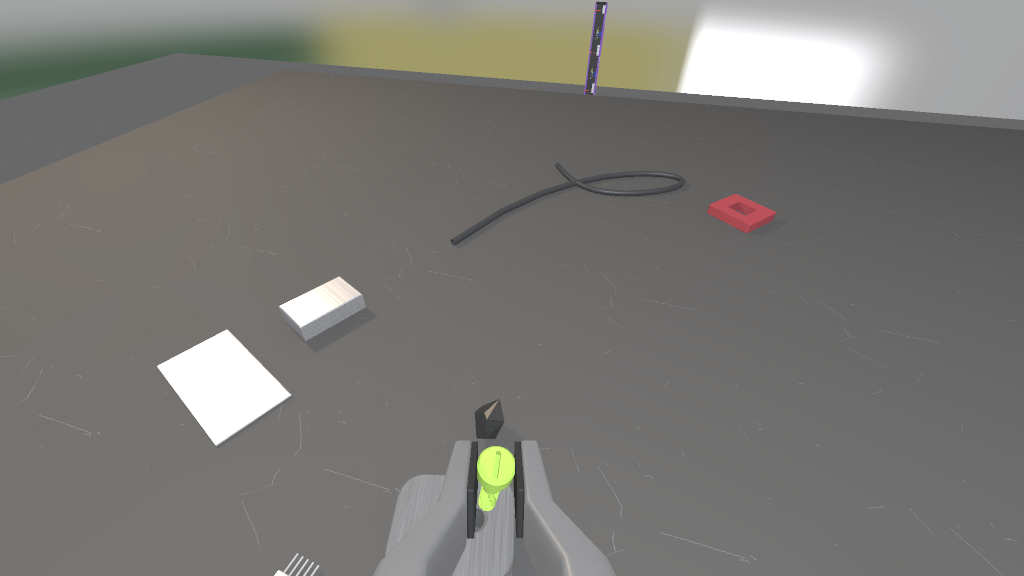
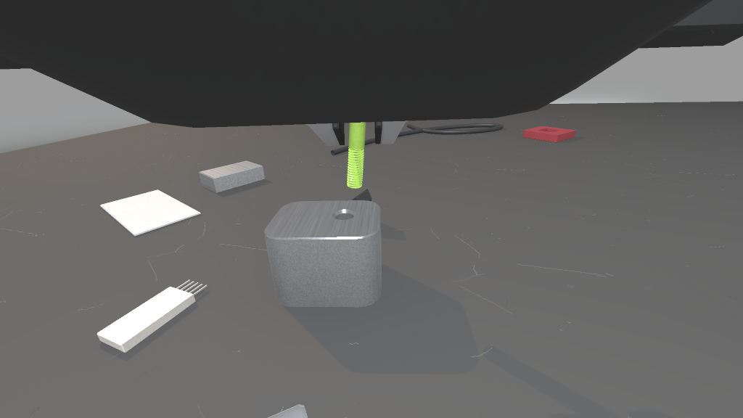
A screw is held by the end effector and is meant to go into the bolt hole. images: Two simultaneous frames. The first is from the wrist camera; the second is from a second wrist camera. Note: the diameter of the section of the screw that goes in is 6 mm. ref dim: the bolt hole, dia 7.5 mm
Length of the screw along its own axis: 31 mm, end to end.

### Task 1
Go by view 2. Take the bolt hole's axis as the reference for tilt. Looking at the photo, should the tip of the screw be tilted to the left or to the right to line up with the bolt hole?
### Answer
To the right.
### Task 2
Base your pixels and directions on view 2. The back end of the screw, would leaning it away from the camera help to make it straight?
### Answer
Yes
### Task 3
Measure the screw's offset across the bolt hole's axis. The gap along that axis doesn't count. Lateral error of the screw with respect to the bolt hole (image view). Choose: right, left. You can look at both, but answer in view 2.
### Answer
Right
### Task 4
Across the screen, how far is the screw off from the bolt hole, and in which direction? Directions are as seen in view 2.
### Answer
5 mm to the right
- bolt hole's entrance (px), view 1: (474, 517)
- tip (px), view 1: (487, 502)
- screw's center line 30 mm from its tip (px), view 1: (496, 465)
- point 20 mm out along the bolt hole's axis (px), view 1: (472, 491)
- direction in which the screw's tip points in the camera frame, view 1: [-0.14, 0.71, 0.69]
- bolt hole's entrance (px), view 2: (344, 214)
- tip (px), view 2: (354, 185)
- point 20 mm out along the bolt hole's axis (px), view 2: (340, 166)
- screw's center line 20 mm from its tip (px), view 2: (357, 134)
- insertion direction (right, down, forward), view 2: [0.03, 0.91, 0.41]
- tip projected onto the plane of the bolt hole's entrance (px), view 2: (356, 213)
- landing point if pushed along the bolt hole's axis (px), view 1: (487, 517)
